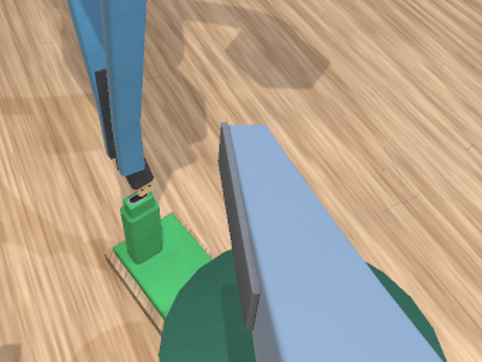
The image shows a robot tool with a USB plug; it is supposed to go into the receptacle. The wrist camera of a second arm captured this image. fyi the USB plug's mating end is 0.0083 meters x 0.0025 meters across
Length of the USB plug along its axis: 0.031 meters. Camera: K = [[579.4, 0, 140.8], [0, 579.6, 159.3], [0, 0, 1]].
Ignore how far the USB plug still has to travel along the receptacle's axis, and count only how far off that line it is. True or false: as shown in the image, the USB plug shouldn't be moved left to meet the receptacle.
False

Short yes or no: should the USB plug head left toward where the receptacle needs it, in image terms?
Yes

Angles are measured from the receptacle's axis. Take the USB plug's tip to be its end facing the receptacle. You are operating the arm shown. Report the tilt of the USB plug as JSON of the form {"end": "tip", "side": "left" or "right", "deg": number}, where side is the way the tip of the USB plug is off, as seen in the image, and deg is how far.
{"end": "tip", "side": "right", "deg": 15}

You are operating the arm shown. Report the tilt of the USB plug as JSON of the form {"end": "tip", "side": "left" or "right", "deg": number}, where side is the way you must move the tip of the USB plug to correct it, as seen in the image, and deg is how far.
{"end": "tip", "side": "left", "deg": 15}

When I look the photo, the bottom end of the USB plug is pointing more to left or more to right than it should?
right

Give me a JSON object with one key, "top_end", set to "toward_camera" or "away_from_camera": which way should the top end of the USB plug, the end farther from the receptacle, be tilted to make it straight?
{"top_end": "toward_camera"}

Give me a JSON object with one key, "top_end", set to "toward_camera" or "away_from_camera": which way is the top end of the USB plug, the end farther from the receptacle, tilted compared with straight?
{"top_end": "away_from_camera"}
